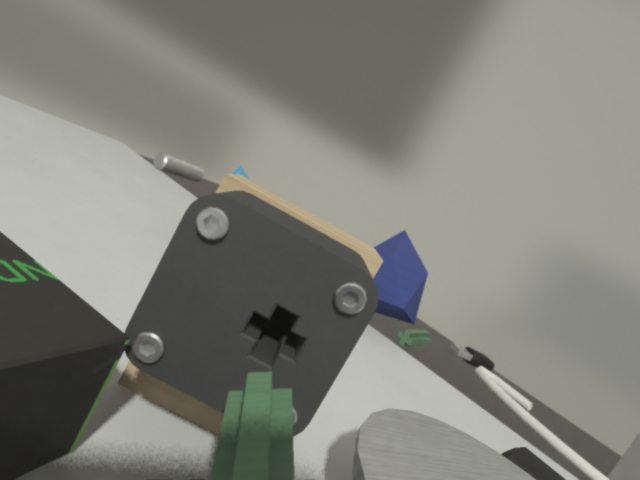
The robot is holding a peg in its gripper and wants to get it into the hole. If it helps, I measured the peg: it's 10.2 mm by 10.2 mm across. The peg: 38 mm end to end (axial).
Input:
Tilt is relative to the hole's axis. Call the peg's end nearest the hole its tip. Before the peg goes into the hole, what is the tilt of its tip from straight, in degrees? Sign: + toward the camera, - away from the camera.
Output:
+4°
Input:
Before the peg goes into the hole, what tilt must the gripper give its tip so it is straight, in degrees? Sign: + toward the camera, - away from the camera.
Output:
-4°
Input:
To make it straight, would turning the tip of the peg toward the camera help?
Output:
No
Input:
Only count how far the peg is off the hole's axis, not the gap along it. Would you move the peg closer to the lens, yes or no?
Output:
Yes
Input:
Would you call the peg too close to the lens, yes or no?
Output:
No
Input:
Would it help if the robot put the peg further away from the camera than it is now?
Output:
No
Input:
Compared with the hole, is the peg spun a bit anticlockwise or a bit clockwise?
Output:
anticlockwise
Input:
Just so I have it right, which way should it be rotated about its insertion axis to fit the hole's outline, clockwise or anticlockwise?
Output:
Clockwise
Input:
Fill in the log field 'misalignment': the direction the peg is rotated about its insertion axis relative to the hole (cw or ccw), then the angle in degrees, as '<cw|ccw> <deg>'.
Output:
ccw 29
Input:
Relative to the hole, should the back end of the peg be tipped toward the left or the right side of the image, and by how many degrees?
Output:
Toward the left side, 7 degrees
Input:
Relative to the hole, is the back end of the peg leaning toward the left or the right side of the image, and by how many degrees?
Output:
Toward the right side, 7 degrees
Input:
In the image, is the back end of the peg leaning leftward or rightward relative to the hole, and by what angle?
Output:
Rightward, 7°
